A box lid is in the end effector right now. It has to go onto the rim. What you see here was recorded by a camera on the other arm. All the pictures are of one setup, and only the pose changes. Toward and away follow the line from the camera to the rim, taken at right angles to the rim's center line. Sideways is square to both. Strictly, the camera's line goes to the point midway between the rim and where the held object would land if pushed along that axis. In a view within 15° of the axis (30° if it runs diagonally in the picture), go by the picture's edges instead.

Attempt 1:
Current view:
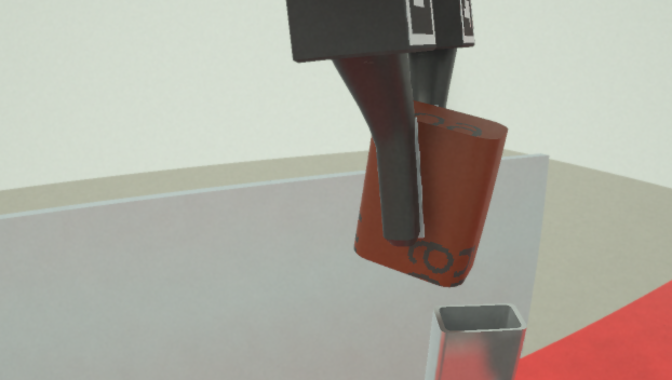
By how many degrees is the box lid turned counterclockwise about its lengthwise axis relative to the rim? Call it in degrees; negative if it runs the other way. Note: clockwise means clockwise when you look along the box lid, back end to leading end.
-28
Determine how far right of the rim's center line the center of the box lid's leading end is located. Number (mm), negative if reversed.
-14.8
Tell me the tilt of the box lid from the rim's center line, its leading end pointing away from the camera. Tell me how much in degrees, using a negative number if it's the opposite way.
+2
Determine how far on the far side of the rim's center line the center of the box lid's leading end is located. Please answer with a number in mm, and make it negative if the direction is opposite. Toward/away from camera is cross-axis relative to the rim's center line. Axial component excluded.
+6.8
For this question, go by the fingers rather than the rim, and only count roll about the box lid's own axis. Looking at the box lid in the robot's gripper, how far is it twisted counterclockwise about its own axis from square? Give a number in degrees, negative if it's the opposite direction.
-4
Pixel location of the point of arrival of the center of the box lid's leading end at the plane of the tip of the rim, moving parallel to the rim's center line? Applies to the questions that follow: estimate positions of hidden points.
[411, 293]
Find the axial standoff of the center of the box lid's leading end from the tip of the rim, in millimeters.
8.7 mm

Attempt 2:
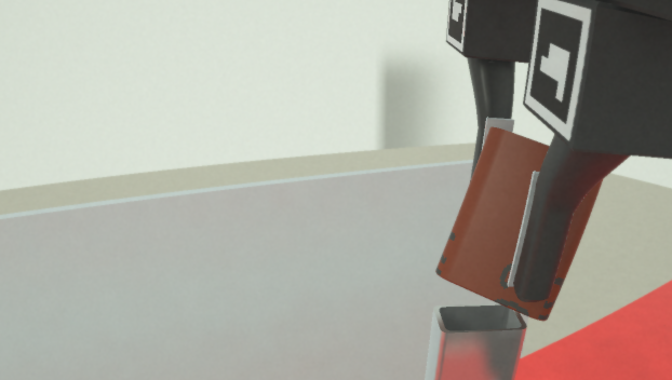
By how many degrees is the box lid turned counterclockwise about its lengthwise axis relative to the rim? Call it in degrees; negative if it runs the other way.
-31
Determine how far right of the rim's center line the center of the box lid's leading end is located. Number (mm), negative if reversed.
+1.9
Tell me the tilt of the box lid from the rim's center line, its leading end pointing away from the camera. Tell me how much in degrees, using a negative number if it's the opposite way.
-20
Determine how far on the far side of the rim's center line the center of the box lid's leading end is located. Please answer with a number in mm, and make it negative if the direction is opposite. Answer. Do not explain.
+0.7
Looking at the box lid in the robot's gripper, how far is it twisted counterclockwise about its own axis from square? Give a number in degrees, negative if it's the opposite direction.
-35
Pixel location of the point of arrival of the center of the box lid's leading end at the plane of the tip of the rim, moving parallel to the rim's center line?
[489, 316]
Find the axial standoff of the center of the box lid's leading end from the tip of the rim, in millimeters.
5.3 mm

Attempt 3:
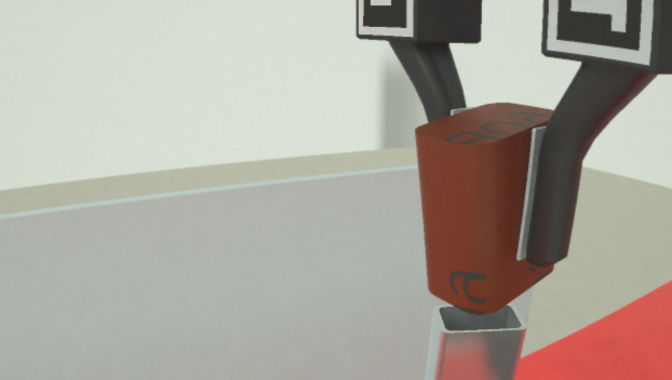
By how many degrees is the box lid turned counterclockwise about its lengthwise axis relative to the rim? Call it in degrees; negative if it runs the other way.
+33
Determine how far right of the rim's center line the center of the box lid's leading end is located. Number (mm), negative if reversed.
+1.3
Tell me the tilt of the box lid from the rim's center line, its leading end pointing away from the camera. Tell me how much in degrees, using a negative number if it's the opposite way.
+6
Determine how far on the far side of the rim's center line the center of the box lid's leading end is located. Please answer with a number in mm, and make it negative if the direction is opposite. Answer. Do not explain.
-2.5
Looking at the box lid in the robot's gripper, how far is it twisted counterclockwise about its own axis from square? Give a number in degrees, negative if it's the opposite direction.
0
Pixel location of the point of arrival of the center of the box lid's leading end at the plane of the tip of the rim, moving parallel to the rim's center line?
[485, 324]
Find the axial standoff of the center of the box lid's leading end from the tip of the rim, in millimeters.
10.7 mm
